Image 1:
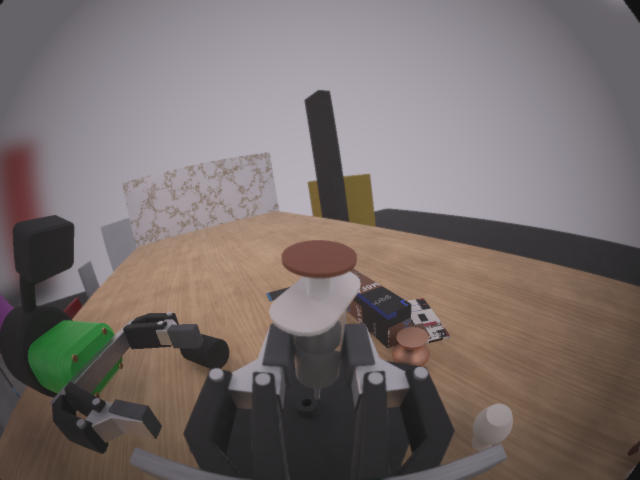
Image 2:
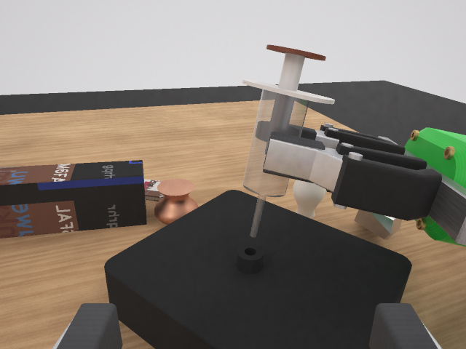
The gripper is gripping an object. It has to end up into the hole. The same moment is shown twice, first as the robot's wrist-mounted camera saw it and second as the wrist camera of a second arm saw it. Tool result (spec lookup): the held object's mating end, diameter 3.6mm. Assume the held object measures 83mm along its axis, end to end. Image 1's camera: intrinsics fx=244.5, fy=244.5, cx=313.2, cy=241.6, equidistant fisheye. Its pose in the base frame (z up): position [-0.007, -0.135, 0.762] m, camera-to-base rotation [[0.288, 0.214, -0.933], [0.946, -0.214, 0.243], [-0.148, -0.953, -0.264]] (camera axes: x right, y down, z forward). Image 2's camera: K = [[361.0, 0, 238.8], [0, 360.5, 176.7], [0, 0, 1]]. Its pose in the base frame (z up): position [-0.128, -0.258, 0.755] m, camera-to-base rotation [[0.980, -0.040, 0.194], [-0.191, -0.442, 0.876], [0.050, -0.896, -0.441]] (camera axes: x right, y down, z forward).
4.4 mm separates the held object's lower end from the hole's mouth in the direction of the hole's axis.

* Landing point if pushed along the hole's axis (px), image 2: [252, 243]
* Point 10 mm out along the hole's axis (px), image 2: [252, 233]
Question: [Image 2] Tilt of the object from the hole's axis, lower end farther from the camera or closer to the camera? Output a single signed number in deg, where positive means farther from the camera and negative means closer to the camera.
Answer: -8
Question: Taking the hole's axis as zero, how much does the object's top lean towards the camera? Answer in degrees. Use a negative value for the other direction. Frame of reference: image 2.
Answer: -8
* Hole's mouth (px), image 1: [306, 402]
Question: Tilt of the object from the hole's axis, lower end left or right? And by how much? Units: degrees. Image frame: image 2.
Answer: 8 degrees left
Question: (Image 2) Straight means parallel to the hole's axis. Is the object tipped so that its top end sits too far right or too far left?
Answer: right
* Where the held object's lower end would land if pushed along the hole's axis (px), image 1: [318, 402]
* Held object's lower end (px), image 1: [317, 397]
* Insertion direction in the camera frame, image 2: [-0.05, 0.90, 0.44]
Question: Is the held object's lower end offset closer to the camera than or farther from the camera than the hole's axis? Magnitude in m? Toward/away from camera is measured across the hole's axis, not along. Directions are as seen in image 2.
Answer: 0.0062 m farther
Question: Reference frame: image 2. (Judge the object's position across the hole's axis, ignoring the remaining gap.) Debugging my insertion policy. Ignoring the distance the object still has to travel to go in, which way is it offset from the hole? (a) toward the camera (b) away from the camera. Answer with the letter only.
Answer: b
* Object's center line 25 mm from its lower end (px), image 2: [264, 186]
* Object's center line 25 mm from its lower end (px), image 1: [317, 370]
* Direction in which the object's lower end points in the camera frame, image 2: [-0.19, 0.93, 0.31]
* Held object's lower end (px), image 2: [253, 235]
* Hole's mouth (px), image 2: [250, 251]
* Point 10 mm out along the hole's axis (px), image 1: [303, 391]
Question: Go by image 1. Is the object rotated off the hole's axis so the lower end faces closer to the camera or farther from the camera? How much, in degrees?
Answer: 9 degrees farther
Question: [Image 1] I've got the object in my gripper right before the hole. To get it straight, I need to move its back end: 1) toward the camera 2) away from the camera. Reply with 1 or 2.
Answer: 2
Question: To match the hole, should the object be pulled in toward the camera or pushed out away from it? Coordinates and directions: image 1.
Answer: Pushed out
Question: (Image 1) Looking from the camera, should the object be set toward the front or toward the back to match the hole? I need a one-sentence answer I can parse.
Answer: It should be set toward the back.
